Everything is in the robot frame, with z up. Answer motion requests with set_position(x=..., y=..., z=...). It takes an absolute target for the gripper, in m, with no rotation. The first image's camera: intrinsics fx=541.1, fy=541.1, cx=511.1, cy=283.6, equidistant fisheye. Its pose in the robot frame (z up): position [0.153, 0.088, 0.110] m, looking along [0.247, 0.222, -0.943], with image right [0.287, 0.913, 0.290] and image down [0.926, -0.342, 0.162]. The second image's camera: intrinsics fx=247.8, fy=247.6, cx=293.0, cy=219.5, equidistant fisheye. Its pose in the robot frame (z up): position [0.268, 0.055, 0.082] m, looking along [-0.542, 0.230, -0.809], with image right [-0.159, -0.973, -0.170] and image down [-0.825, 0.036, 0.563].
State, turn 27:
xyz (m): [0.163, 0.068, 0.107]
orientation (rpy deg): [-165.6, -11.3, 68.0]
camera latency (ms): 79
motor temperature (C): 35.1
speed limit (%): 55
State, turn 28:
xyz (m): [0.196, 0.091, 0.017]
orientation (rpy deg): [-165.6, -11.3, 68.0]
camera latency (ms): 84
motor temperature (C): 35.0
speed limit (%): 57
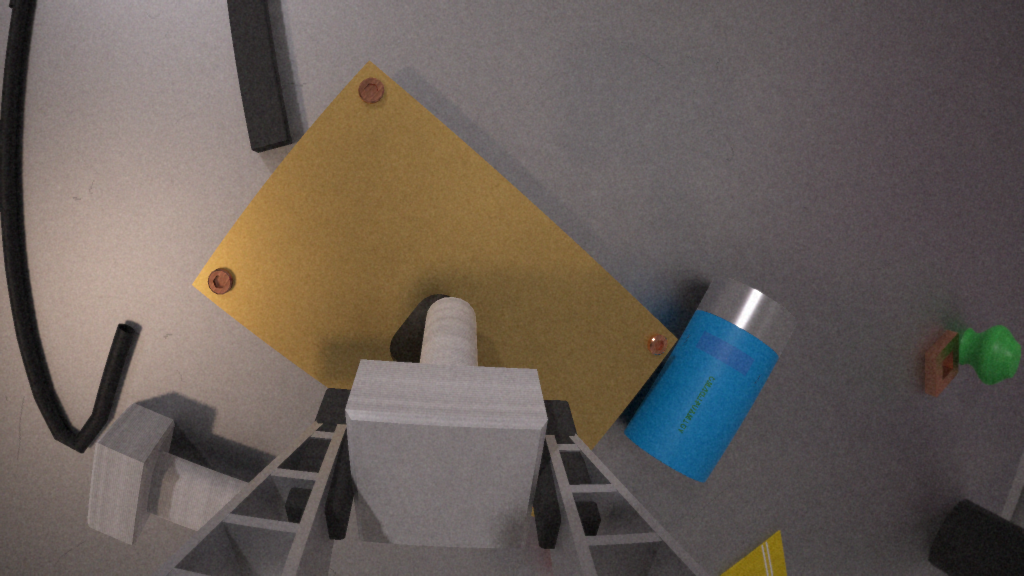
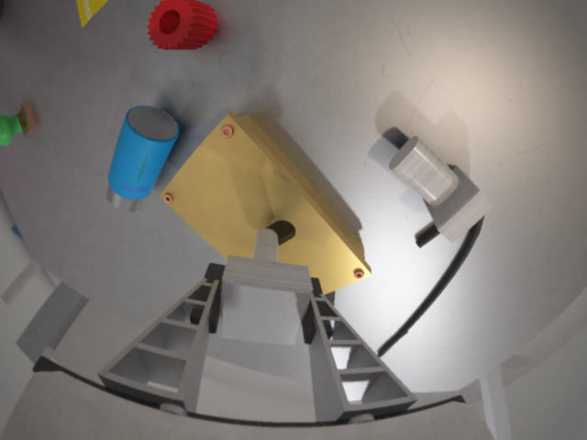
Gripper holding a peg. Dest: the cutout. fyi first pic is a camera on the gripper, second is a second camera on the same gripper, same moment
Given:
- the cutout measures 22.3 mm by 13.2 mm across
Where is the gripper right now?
[0.196, 0.091, 0.017]
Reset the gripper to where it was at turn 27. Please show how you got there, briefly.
Now at [0.196, 0.091, 0.017]
Move by [-0.033, -0.023, 0.090]
x: 0.196 - 0.033 = 0.163
y: 0.091 - 0.023 = 0.068
z: 0.017 + 0.090 = 0.107
So: set_position(x=0.163, y=0.068, z=0.107)
